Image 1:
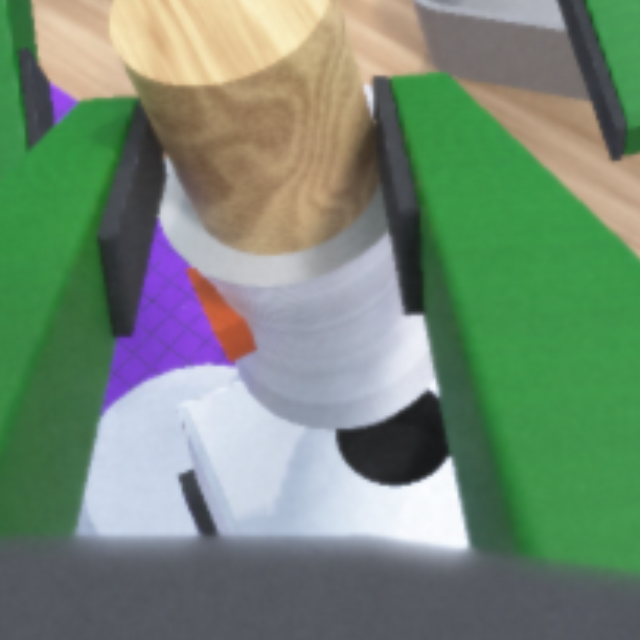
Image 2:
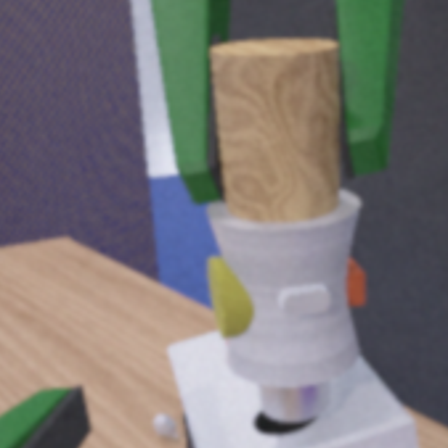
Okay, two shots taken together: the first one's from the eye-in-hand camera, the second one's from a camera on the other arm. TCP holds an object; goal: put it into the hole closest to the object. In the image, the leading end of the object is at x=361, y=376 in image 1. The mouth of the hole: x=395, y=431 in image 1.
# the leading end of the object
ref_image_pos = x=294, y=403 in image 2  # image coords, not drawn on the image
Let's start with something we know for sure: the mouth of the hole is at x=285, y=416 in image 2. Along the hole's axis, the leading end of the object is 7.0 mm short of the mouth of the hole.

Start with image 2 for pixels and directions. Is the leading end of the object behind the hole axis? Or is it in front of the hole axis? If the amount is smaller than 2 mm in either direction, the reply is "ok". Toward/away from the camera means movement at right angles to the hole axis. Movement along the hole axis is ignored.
in front

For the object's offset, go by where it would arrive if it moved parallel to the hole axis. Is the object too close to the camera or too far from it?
Too close

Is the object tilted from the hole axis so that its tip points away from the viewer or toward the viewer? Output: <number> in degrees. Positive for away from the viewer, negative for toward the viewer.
2

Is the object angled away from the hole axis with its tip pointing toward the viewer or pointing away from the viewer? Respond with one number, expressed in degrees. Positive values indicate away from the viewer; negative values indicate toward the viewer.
2

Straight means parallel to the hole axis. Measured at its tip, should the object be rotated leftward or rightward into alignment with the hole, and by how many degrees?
Rightward, 9°

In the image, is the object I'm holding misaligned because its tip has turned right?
No

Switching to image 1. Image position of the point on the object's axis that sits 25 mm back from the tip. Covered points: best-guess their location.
x=326, y=283

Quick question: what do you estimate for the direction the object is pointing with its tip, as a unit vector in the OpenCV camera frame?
[0.20, 0.56, 0.80]

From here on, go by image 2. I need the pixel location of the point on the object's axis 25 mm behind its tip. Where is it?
x=289, y=310

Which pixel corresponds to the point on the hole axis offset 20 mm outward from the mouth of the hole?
x=268, y=349

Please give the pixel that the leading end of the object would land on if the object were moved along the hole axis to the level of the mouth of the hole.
x=300, y=426

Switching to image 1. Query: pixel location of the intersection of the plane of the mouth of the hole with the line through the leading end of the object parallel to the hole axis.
x=362, y=400

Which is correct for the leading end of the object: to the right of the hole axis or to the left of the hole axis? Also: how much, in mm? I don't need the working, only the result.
5 mm left

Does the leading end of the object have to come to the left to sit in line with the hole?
no

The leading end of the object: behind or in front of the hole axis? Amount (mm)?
6 mm behind

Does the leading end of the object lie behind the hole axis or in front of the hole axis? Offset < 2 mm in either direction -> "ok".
behind
